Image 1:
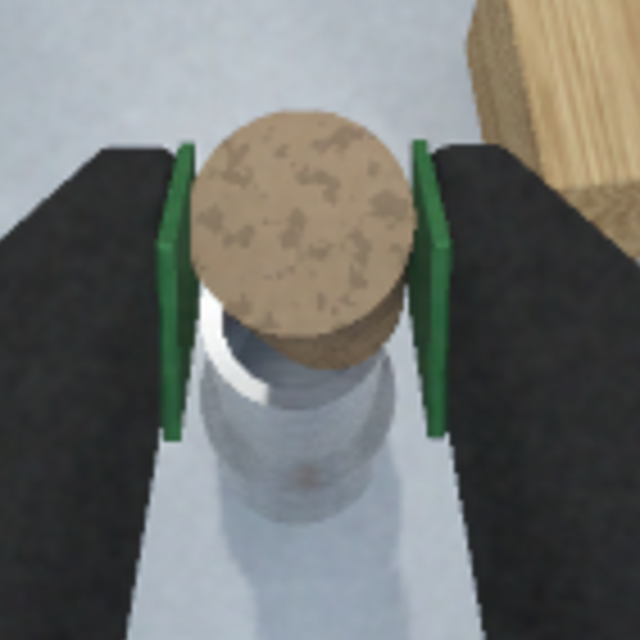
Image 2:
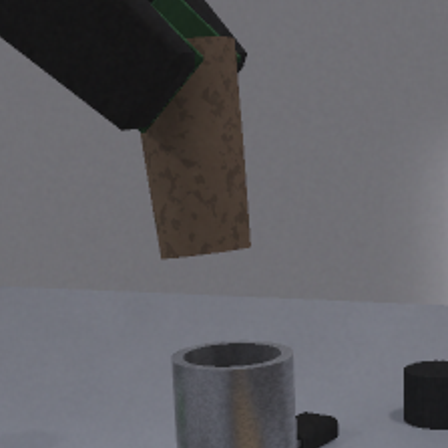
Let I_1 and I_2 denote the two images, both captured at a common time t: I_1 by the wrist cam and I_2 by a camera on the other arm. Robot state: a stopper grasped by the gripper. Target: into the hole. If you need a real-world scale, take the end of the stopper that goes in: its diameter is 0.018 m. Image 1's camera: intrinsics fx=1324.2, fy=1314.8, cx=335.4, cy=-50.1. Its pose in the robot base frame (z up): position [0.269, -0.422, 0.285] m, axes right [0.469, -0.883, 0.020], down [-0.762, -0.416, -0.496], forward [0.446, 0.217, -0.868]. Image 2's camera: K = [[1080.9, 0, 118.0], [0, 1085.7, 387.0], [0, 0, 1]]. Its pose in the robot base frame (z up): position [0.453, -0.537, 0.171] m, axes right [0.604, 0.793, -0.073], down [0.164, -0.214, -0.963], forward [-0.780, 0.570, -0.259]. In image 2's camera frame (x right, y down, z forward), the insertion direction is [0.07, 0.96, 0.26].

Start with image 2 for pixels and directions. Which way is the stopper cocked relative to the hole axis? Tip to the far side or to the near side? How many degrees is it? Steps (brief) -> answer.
If it were straight, the stopper would be seen about 82° from end-on
It's seen about 88° from end-on
Its rear end leans 88 - 82 = 6° to the far side, so its tip points to the near side
Final answer: 6 degrees to the near side

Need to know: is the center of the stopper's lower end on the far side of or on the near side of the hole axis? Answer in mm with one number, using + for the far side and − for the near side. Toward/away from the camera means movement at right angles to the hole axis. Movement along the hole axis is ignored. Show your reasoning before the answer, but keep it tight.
Image 2: tip at [205, 252], hole at [231, 354]
Image 1: tip at [328, 291], hole at [296, 312]
Let g be the gap along the axis, d the offset away from image 2's camera, and s the offset to the right in image 2
s ≈ -3.9 mm
In image 2 it looks 18.7 mm out along the axis: 0.97 g + 0.24 d = 18.7
In image 1 it looks 3.6 mm across the axis (right is positive): -0.95 d - 0.31 s = 3.6
Solving: g = 19.9 mm, d = -2.5 mm
Final answer: -2.5

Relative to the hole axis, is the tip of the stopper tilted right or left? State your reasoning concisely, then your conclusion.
Tip at [205, 252]
30 mm back along its center line: [185, 84]
If it were straight, that would be at [197, 82]
The difference has a component of 11.7 px left
At about 5.66 px/mm, that's 11.7 / 5.66 = 2.1 mm
Its rear end leans asin(2.1 / 30) = 4° that way, so its tip points right
Final answer: Right
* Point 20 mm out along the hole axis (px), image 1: [294, 265]
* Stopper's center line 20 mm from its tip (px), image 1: [314, 256]
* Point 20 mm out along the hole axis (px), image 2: [226, 248]
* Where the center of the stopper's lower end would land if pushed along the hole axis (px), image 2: [211, 358]
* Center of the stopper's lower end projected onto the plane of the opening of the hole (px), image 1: [326, 335]
